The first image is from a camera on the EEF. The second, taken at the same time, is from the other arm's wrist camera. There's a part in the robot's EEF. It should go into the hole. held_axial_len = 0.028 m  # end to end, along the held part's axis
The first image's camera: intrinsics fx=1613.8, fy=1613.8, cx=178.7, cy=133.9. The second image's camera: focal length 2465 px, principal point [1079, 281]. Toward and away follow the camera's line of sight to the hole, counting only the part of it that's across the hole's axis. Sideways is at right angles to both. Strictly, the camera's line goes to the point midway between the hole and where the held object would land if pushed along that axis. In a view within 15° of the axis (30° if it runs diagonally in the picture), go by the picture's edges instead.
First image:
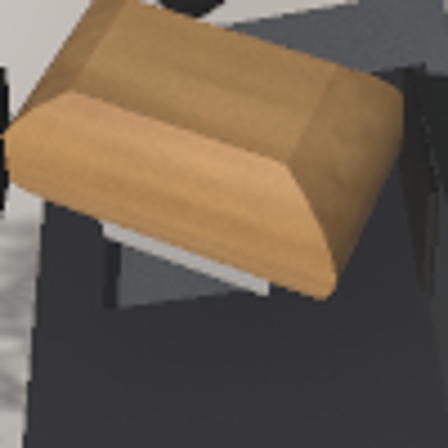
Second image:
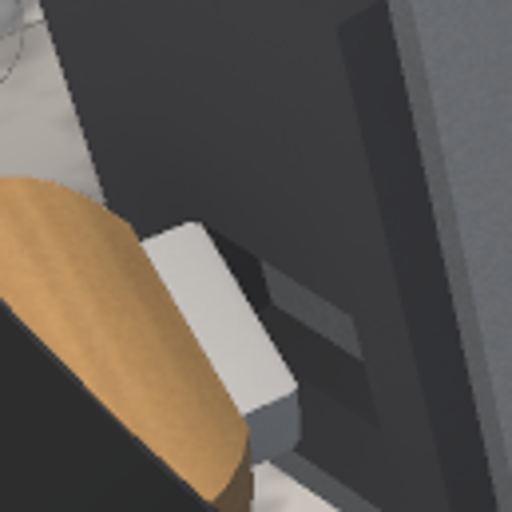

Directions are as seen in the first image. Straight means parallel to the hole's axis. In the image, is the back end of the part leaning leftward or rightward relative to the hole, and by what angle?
Rightward, 13.7°
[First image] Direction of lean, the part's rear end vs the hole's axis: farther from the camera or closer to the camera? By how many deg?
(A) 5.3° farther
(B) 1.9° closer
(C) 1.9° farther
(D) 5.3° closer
D
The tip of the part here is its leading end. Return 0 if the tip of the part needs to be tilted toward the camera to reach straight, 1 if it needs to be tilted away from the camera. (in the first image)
0
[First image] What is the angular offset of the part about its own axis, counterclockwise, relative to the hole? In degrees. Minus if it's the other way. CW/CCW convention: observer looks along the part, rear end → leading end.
-23.6
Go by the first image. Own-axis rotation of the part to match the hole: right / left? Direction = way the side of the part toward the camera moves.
Right
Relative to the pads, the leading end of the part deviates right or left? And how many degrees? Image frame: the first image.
0.0°
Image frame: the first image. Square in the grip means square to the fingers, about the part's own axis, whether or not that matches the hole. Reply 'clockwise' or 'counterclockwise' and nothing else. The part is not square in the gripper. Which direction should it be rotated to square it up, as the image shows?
counterclockwise
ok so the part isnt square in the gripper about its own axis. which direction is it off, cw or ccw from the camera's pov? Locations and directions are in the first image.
cw
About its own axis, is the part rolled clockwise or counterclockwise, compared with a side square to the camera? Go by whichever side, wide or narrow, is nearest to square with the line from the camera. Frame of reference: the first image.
Clockwise
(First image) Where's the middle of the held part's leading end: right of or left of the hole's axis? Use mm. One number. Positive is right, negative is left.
2
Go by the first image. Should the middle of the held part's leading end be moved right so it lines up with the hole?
No
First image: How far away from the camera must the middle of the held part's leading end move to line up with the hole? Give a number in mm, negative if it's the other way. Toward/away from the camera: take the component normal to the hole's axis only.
1
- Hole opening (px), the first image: [198, 242]
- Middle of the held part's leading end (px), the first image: [206, 226]
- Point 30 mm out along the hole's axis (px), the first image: [126, 94]
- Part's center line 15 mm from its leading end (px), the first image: [205, 152]
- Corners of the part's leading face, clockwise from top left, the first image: [153, 162], [304, 215], [264, 295], [108, 238]
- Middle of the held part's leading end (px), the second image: [251, 332]
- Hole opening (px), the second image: [288, 324]
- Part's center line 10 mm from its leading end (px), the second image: [158, 373]
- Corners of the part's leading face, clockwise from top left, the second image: [201, 223], [297, 385], [299, 438], [207, 282]
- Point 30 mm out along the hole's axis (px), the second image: [40, 491]
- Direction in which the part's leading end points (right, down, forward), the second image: [0.79, -0.41, 0.46]
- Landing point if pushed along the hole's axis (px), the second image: [275, 315]
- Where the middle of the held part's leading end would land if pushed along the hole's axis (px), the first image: [213, 240]
